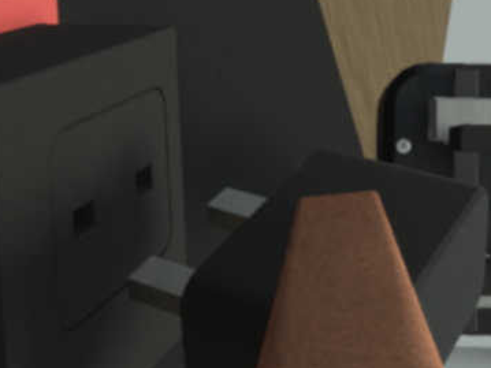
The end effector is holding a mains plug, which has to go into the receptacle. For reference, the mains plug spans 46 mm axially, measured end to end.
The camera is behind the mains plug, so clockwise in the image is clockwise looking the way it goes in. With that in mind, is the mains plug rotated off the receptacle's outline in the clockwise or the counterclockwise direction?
It's rotated off in the counterclockwise direction.

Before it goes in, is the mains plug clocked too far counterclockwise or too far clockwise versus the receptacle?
counterclockwise

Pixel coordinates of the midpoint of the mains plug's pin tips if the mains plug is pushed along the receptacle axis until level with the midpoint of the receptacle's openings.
(100, 232)

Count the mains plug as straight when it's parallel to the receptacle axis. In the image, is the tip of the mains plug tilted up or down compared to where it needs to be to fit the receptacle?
up

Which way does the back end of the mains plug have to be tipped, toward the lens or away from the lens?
Away from the lens

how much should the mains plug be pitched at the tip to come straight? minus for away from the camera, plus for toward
+8°

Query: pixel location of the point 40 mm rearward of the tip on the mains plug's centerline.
(398, 307)

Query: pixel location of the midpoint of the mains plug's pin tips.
(179, 238)

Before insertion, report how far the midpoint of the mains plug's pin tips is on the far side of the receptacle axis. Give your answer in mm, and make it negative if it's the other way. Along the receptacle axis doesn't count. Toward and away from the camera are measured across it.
-4.6

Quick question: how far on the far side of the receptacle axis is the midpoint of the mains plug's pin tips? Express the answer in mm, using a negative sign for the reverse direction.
-4.6

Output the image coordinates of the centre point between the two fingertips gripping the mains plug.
(346, 282)
